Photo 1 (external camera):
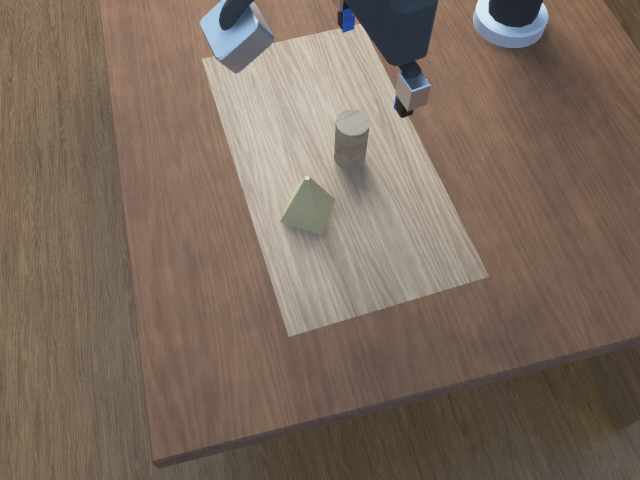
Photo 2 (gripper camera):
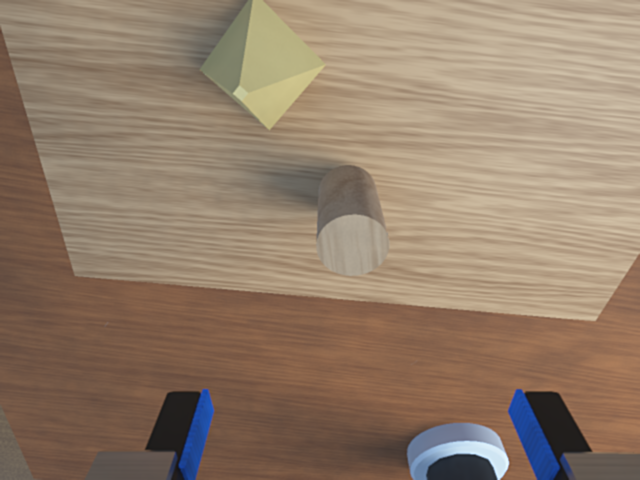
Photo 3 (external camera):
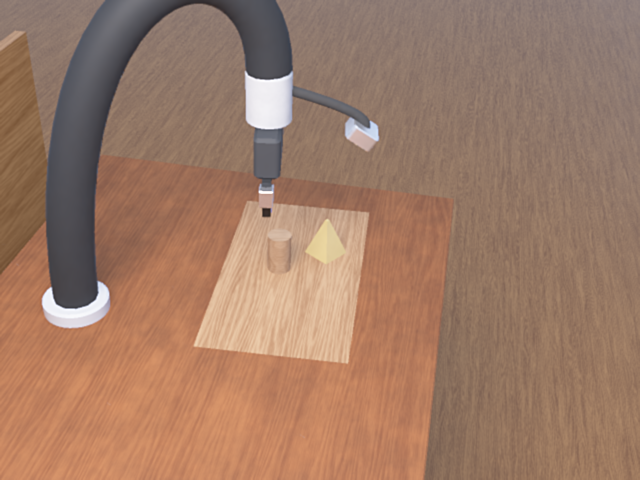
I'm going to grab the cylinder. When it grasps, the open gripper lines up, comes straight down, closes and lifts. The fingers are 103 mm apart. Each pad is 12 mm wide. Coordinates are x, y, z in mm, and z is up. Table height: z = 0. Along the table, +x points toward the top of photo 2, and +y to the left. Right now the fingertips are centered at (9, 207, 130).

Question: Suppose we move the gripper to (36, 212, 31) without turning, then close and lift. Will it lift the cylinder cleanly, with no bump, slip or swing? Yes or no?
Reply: Yes

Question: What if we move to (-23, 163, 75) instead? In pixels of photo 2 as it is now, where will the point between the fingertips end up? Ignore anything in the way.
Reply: (435, 344)

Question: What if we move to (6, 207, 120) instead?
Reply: (357, 381)
